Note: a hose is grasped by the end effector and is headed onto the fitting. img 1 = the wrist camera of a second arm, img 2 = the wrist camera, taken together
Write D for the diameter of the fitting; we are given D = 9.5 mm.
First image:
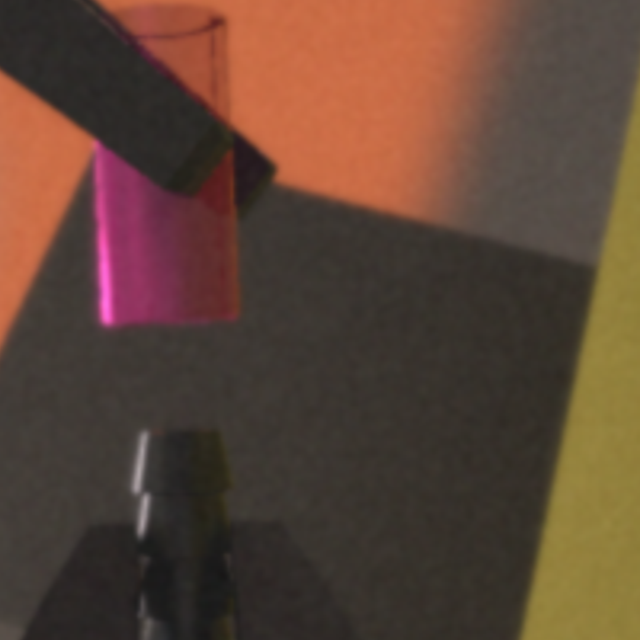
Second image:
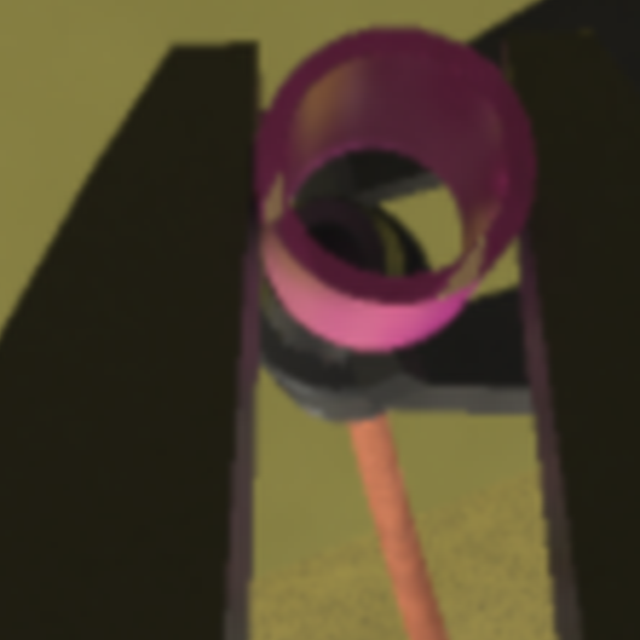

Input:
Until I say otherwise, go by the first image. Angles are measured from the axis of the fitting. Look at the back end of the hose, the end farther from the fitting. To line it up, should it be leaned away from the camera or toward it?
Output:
Away
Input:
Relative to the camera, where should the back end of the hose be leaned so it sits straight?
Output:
Away from the camera
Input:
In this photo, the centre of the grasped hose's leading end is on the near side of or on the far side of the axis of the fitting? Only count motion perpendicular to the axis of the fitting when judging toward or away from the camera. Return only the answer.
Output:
Near side
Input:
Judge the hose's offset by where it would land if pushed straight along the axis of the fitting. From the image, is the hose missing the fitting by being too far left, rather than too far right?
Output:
Yes
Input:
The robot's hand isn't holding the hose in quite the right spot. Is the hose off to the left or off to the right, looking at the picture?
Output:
It's off to the left.
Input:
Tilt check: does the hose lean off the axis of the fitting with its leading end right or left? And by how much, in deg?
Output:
1° right
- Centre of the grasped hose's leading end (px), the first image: (171, 322)
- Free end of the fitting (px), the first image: (181, 431)
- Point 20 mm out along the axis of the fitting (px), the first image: (175, 216)
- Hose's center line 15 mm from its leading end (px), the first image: (163, 156)
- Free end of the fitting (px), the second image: (325, 261)
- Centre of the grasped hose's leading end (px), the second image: (372, 235)
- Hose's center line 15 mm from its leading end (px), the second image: (384, 199)
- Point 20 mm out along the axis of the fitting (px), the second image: (313, 219)
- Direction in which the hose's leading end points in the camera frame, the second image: [-0.02, 0.30, 0.96]
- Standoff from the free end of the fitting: 10.0 mm
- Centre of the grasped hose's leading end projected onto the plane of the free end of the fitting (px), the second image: (374, 255)
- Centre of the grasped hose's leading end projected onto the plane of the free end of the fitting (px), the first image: (174, 432)
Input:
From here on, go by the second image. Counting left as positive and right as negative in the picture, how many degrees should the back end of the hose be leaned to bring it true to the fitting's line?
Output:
3°
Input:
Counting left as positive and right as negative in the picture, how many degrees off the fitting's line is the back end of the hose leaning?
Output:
-3°
